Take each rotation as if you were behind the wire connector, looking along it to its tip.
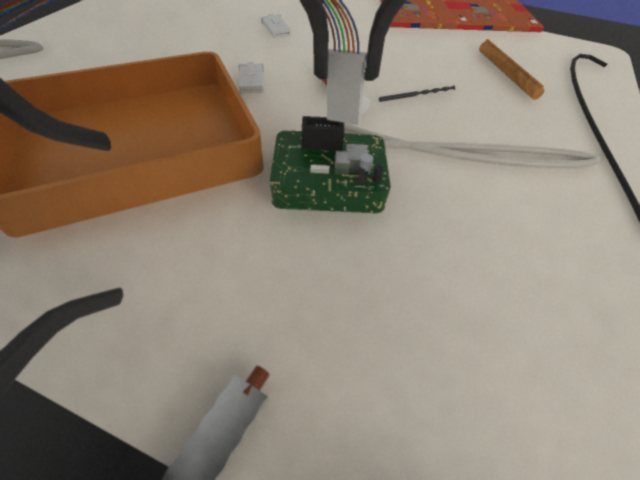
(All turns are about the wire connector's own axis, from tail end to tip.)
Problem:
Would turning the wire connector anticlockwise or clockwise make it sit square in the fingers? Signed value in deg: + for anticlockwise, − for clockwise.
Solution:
19

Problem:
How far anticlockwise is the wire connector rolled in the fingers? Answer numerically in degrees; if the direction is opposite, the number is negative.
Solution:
-19
